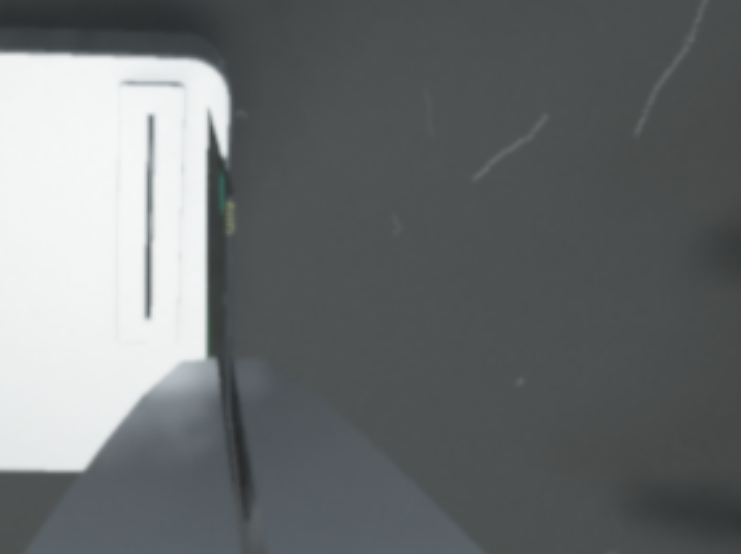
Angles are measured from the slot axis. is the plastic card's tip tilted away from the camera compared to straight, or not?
yes
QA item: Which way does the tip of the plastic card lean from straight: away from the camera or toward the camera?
The tip leans 6° away from the camera.
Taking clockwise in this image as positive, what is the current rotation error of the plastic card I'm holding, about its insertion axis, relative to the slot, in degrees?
-2°
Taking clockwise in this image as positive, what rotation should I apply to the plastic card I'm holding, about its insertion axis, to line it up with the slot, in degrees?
+2°
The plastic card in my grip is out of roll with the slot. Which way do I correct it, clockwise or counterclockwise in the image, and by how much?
Clockwise, by 2°.
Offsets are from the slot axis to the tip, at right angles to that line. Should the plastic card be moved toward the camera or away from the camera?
away from the camera
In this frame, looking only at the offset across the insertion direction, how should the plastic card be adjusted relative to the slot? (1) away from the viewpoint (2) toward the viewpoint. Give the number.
1
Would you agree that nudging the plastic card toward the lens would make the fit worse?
Yes
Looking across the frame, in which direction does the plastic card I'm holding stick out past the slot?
To the right.
